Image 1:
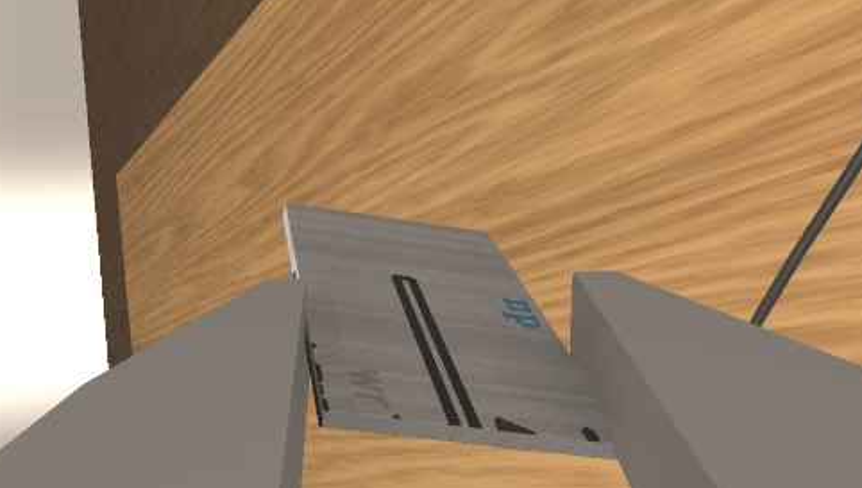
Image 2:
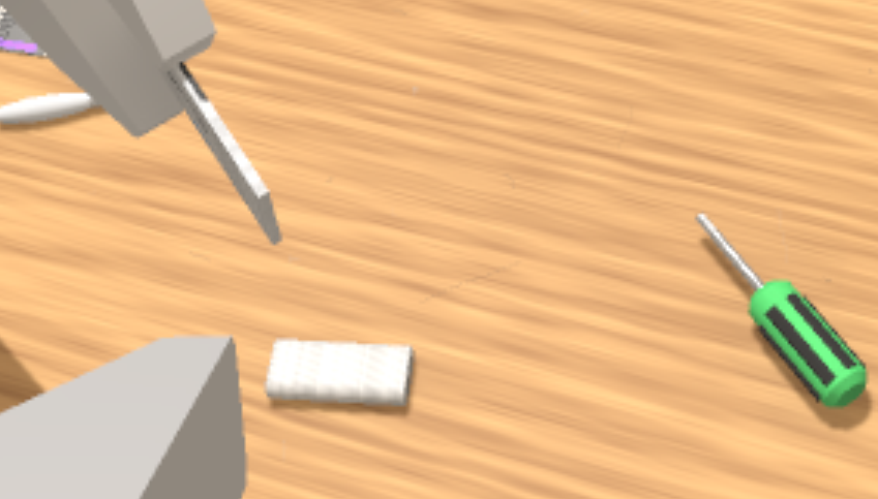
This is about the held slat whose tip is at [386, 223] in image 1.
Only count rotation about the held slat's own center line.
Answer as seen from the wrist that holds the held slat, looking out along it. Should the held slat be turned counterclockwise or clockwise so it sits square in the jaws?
counterclockwise
